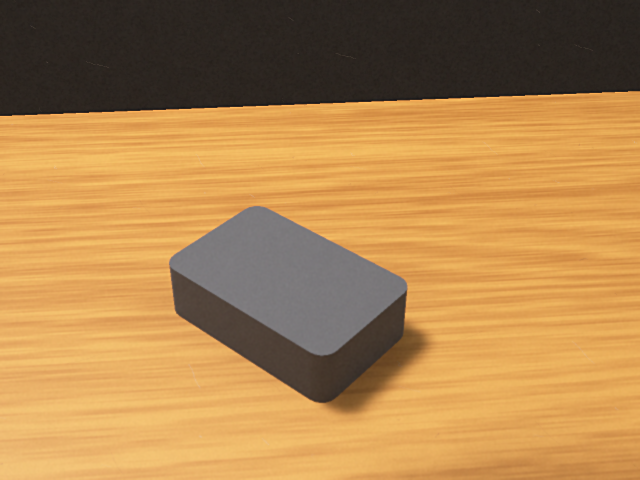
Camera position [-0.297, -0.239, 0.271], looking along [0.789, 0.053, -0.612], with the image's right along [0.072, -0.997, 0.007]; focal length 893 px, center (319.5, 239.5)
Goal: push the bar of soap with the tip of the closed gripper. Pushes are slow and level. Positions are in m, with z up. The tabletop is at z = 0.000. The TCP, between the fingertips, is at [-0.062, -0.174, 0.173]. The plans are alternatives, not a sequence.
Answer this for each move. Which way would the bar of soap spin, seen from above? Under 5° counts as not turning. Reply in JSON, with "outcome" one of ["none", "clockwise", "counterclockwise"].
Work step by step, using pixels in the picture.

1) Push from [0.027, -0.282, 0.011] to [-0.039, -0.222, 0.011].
Center of mass: [287, 296]
Path: [459, 260] to [319, 354]
Looking along the push, its line passes 0.034 m left of the center of mass.
Pushing on the left turns it clockwise.
Answer: {"outcome": "clockwise"}

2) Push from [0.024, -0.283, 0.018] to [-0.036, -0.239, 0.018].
Center of mass: [287, 296]
Path: [463, 252] to [362, 340]
Looking along the push, its line passes 0.044 m left of the center of mass.
Pushing on the left turns it clockwise.
Answer: {"outcome": "clockwise"}

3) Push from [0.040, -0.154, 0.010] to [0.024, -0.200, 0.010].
Center of mass: [287, 296]
Path: [191, 233] to [283, 259]
Looking along the push, its line passes 0.027 m left of the center of mass.
Pushing on the left turns it clockwise.
Answer: {"outcome": "clockwise"}

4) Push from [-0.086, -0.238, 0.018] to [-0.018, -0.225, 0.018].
Center of mass: [287, 296]
Path: [354, 438] to [331, 310]
Looking along the push, its line passes 0.017 m right of the center of mass.
Pushing on the right turns it counterclockwise.
Answer: {"outcome": "counterclockwise"}

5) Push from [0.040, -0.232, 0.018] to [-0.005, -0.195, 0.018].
Center of mass: [287, 296]
Path: [353, 226] to [263, 284]
Looking along the push, its line passes 0.009 m right of the center of mass.
Pushing on the right turns it counterclockwise.
Answer: {"outcome": "counterclockwise"}

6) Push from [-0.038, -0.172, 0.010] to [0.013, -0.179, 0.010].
Center of mass: [287, 296]
Path: [200, 348] to [233, 270]
Looking along the push, its line passes 0.029 m left of the center of mass.
Pushing on the left turns it clockwise.
Answer: {"outcome": "clockwise"}
